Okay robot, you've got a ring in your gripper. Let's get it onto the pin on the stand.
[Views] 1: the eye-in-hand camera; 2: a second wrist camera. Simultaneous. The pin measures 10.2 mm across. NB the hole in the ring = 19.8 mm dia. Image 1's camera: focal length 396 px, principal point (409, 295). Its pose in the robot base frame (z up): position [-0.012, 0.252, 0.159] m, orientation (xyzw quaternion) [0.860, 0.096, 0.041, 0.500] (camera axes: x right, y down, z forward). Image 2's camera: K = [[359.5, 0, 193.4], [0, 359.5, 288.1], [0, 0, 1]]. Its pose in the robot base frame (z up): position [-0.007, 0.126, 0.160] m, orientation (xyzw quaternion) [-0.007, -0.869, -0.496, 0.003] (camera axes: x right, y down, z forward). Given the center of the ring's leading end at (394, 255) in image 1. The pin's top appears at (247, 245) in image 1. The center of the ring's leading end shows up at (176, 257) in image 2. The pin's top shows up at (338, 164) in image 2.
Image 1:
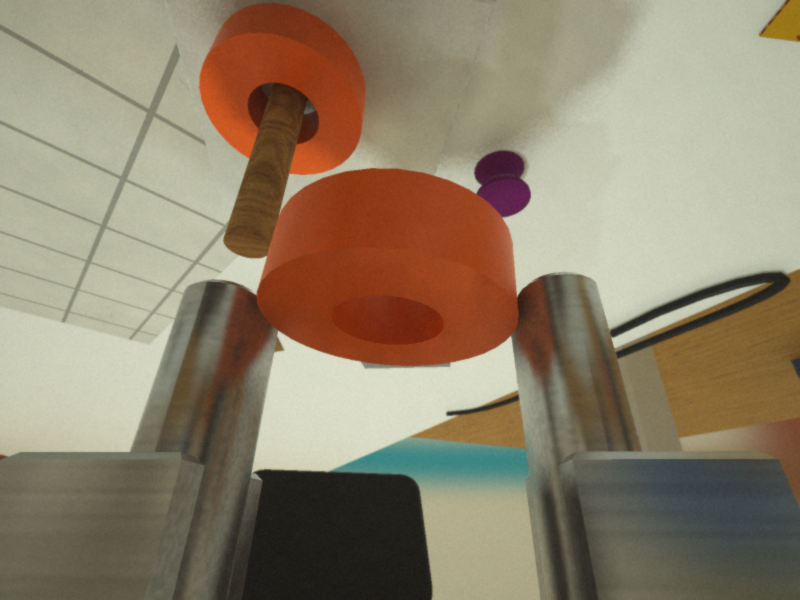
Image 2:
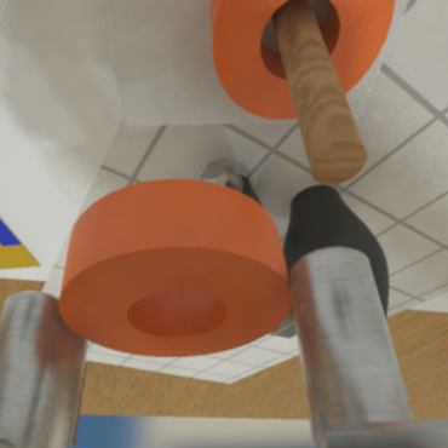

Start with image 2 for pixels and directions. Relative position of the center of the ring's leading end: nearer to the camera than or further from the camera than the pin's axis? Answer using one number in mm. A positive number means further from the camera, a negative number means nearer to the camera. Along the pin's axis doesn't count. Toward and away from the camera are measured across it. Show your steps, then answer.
Image 2: leading end at (176, 257), pin at (338, 164)
Image 1: leading end at (394, 255), pin at (247, 245)
Let g be the gap along the axis, d the offset away from image 2's camera, and s the offset to the right in image 2
s ≈ -34.4 mm
In image 2 it looks 5.3 mm out along the axis: 0.71 g + 0.67 d + 0.22 s = 5.3
In image 1 it looks -6.1 mm out along the axis: 0.84 g - 0.48 d + 0.26 s = -6.1
Solving: g = 8.9 mm, d = 9.7 mm
=> 9.7
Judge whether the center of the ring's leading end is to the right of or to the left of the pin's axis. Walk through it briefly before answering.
Leading end at (176, 257), pin at (338, 164)
Gap along the axis ≈ 9.0 mm
Pushed straight on, it lands at (176, 225)
Its miss has a component of 166.6 px to the left
Scale that way ≈ 4.84 px/mm
Offset = 166.6 / 4.84 = 34.4 mm
=> Left
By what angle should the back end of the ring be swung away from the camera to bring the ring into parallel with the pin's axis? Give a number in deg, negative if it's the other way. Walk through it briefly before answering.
If it were straight, the ring would be seen about 54° from end-on
It's seen about 53° from end-on
Its back end leans 54 - 53 = 1° nearer to the camera, so its leading end points further from the camera
=> 1
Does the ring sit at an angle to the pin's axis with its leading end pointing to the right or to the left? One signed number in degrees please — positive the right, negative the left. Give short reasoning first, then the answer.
Leading end at (176, 257)
10 mm back along its center line: (177, 297)
If it were straight, that would be at (175, 297)
The difference has a component of 1.7 px to the right
At about 4.78 px/mm, that's 1.7 / 4.78 = 0.4 mm
Its back end leans asin(0.4 / 10) = 2° that way, so its leading end points to the left
=> -2
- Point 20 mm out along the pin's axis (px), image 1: (224, 325)
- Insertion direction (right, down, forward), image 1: [0.03, -0.87, 0.50]
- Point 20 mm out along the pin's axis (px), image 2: (365, 249)
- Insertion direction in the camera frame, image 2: [-0.01, -0.86, 0.51]
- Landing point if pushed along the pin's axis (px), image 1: (396, 219)
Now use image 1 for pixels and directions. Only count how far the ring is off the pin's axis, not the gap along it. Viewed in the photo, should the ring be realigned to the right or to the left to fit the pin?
Left
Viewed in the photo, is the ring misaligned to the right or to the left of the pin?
Right
